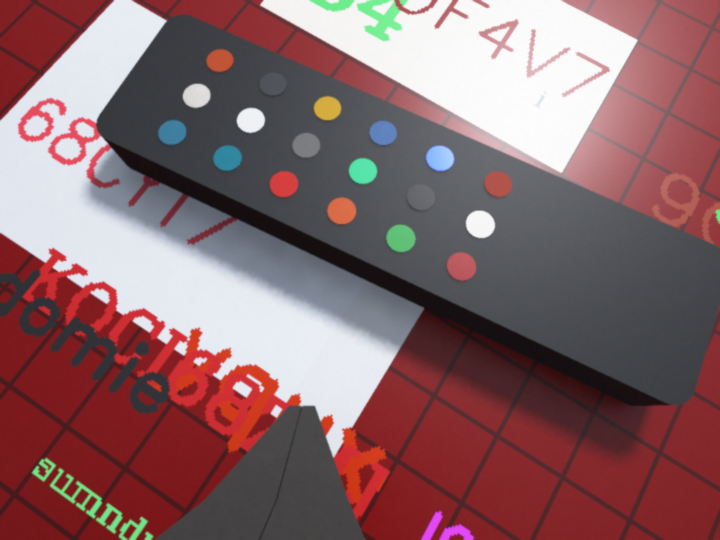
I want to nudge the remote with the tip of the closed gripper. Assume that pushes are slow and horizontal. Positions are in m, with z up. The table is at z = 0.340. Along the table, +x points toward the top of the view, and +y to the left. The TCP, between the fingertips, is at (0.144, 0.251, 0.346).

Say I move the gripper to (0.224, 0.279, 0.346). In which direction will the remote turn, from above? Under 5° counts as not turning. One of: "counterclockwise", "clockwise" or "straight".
clockwise

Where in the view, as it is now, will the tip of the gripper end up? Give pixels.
(209, 136)

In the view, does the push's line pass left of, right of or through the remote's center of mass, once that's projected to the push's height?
Left of it

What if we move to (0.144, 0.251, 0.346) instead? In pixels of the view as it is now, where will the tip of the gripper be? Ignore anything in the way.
(302, 439)
